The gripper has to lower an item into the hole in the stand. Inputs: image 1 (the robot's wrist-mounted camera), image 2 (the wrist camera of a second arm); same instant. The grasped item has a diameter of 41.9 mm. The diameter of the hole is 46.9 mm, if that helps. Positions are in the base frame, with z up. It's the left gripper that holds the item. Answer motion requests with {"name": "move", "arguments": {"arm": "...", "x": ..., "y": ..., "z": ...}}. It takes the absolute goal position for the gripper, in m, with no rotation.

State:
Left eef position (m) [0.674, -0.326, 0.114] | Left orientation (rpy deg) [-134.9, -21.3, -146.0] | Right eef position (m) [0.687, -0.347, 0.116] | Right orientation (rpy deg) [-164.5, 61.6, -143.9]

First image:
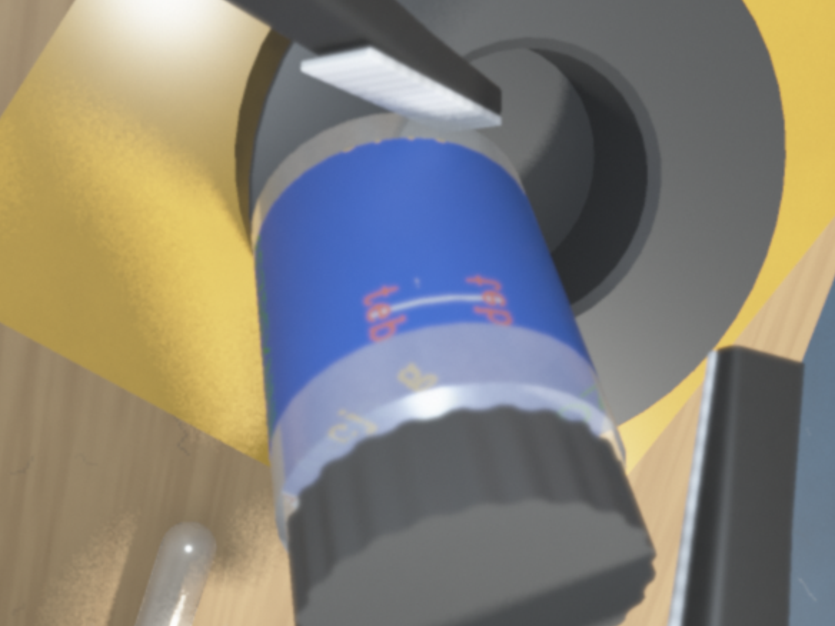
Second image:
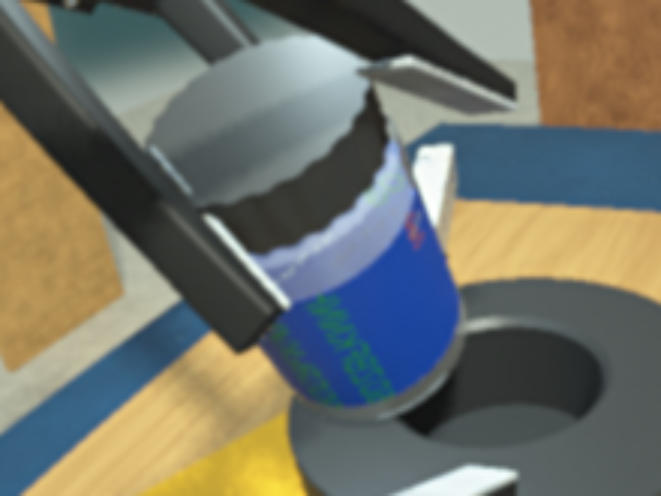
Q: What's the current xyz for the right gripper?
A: [0.687, -0.347, 0.116]
